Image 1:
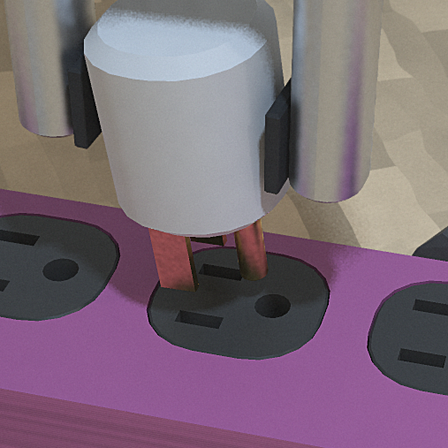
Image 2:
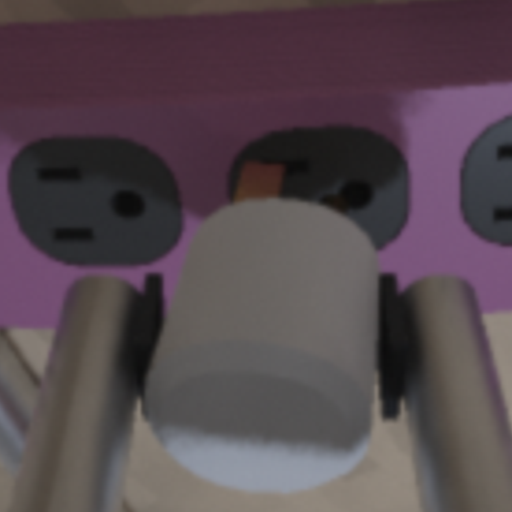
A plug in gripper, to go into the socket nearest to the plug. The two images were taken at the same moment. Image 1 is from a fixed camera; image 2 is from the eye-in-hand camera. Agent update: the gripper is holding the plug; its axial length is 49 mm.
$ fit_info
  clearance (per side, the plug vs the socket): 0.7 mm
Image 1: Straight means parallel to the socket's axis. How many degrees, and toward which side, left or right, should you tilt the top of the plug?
5 degrees, right
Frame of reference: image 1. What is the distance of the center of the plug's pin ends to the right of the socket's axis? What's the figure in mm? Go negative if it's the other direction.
-2.6
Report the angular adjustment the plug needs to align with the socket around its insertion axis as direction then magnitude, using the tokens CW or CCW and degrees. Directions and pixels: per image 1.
CCW 5
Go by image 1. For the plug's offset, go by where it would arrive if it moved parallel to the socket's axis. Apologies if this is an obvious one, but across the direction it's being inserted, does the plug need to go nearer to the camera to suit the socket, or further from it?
nearer
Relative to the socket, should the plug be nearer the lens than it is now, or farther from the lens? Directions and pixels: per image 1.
Nearer
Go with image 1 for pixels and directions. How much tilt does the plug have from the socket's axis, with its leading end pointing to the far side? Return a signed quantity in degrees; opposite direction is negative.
-1
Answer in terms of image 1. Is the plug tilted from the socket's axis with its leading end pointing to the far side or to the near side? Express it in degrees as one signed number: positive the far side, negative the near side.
-1
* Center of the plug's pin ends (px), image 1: (222, 269)
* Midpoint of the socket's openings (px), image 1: (239, 300)
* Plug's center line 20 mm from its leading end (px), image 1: (205, 173)
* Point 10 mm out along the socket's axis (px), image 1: (237, 255)
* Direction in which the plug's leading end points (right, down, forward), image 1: [0.05, 0.78, 0.63]
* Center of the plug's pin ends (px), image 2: (296, 200)
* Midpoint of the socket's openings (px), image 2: (320, 197)
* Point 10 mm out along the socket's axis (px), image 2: (320, 234)
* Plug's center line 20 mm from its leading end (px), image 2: (282, 283)
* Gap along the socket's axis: 4.1 mm
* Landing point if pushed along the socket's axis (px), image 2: (297, 186)
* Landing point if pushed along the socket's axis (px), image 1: (223, 287)
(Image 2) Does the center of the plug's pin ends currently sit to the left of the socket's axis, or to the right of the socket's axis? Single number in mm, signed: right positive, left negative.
-3.7
